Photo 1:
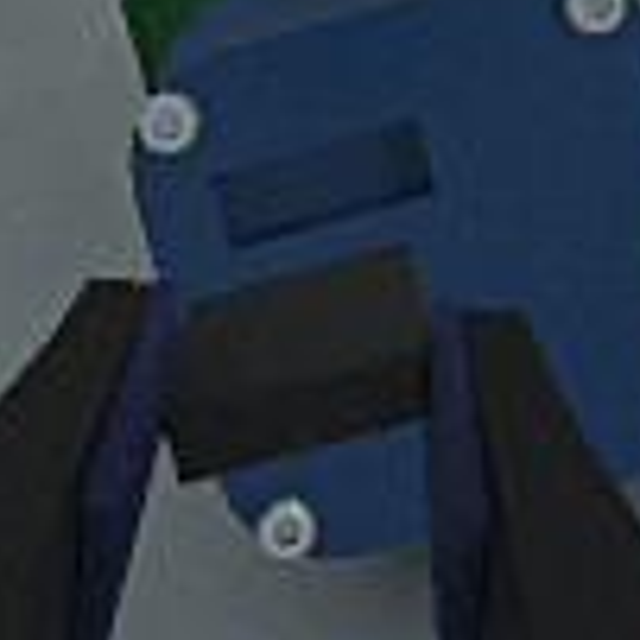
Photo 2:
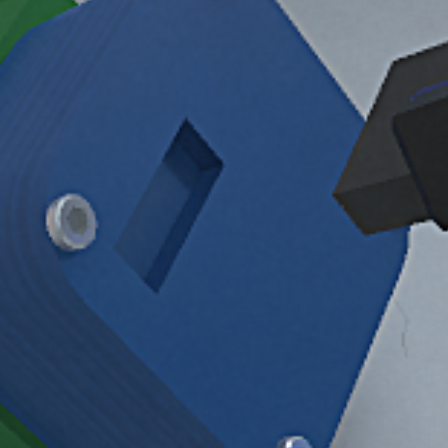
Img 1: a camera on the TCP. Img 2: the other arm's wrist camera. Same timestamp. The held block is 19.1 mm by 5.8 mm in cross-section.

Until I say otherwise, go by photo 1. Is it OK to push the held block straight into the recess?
Yes. It's lined up and straight, so slide it straight in.
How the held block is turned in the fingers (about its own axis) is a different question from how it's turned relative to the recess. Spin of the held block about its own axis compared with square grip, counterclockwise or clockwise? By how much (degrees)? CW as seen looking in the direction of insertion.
counterclockwise, 21°
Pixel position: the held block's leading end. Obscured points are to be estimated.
[306, 300]
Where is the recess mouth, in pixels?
[323, 184]
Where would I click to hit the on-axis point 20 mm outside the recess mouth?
[318, 261]
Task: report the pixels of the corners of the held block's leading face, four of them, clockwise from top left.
[196, 304], [402, 246], [416, 296], [210, 355]
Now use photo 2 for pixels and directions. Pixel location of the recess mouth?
[171, 204]
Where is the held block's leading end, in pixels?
[373, 147]
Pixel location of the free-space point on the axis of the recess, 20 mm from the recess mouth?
[306, 165]
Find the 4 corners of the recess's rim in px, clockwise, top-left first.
[185, 117], [224, 164], [156, 295], [112, 248]
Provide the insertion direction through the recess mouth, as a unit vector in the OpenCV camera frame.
[-0.63, 0.10, 0.77]
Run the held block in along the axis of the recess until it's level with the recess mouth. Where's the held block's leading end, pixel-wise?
[167, 207]
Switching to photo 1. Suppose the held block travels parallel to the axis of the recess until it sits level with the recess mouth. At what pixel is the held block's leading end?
[315, 183]
